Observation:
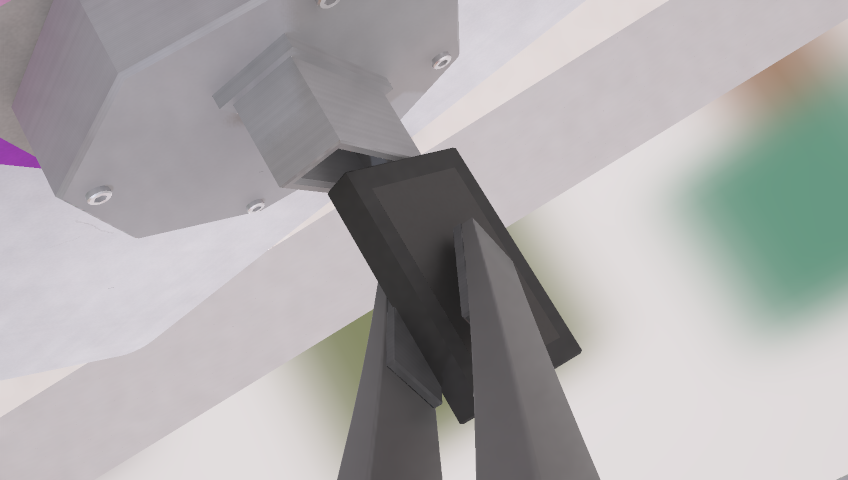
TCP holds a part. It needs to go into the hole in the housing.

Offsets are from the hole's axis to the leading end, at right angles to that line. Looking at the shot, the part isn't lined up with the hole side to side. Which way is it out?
Right
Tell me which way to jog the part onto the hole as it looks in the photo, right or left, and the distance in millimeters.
Left, 6.8 millimeters
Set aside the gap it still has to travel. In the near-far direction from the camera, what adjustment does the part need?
Move it nearer the camera.
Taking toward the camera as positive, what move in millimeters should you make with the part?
3.3 mm
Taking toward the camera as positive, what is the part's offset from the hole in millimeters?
-3.3 mm
